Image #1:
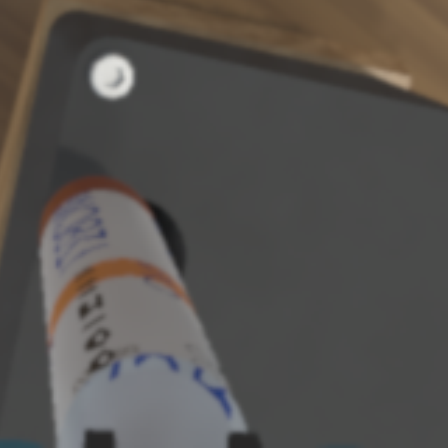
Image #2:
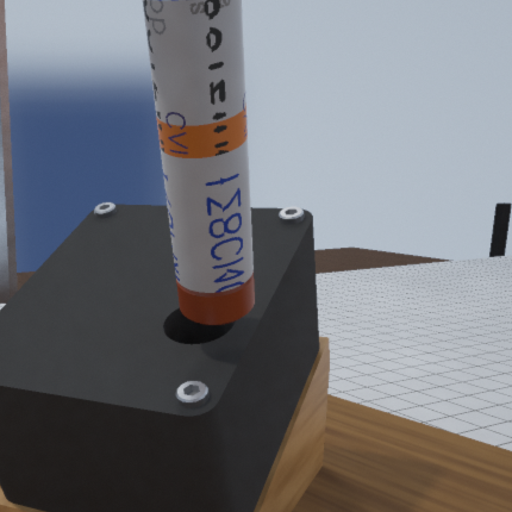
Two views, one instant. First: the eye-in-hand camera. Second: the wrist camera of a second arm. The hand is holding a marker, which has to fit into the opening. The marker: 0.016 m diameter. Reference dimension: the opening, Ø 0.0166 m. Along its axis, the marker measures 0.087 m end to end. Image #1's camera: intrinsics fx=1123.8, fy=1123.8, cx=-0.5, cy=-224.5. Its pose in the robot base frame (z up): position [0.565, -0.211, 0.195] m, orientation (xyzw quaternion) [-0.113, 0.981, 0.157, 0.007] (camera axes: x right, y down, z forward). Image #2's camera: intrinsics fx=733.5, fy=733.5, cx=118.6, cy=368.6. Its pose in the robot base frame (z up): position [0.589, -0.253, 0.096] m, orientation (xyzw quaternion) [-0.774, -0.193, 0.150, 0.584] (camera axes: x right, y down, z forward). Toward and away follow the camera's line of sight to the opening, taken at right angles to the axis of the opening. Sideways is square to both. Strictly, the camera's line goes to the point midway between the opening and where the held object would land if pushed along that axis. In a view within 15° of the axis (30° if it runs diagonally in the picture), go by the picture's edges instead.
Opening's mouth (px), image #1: [129, 255]
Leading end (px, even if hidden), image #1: [96, 233]
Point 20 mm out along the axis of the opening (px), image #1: [155, 304]
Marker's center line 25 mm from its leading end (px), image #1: [113, 296]
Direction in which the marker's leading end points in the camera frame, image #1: [0.01, 0.11, 0.99]
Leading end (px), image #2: [217, 306]
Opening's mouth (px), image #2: [198, 322]
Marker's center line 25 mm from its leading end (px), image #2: [208, 199]
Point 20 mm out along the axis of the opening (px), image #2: [185, 246]
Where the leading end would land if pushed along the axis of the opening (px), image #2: [221, 335]
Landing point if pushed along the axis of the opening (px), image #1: [89, 217]

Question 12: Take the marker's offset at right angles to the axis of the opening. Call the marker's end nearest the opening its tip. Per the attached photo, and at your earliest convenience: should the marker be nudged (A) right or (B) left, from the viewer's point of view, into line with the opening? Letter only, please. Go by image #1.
A

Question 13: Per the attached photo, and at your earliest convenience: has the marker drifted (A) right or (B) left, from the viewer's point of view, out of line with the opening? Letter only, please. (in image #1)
B

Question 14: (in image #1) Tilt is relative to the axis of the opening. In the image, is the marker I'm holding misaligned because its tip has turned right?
Yes

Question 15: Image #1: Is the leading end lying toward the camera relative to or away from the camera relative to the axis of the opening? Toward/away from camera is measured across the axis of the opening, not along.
Toward

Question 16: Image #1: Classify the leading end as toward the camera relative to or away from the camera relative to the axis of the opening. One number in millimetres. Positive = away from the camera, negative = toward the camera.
-7.5

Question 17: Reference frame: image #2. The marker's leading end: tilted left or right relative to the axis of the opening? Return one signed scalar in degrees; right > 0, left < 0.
-3
